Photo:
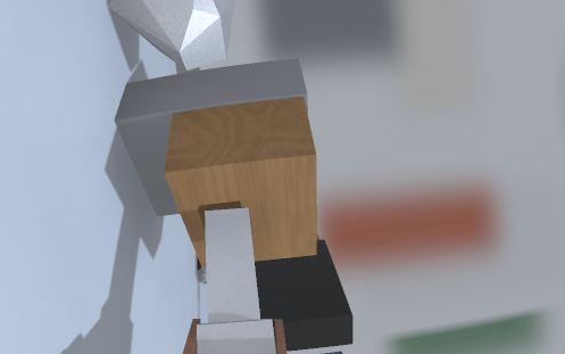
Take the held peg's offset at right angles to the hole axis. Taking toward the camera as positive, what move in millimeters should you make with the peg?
2.4 mm
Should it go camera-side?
Yes.
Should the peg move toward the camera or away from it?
toward
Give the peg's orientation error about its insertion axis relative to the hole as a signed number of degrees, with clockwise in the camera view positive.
6.6°
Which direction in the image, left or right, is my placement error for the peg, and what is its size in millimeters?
Right, 2.9 mm
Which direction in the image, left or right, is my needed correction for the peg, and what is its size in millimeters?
Left, 2.9 mm
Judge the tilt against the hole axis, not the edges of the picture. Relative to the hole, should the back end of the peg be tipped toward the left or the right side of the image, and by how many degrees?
Toward the left side, 2.6 degrees
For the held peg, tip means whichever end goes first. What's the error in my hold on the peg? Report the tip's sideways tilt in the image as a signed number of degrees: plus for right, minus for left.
-2.6°
